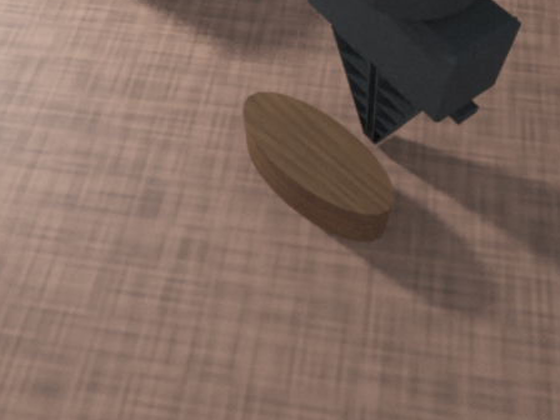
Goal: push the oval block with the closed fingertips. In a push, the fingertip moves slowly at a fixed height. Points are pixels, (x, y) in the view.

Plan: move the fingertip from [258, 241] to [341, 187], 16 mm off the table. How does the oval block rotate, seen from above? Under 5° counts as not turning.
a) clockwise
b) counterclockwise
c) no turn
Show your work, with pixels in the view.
In the view, it goes mostly right.
The center of mass is at [314, 165].
The push's line passes below the center of mass.
Pushing right, below the center of mass, turns it counterclockwise.
Answer: b
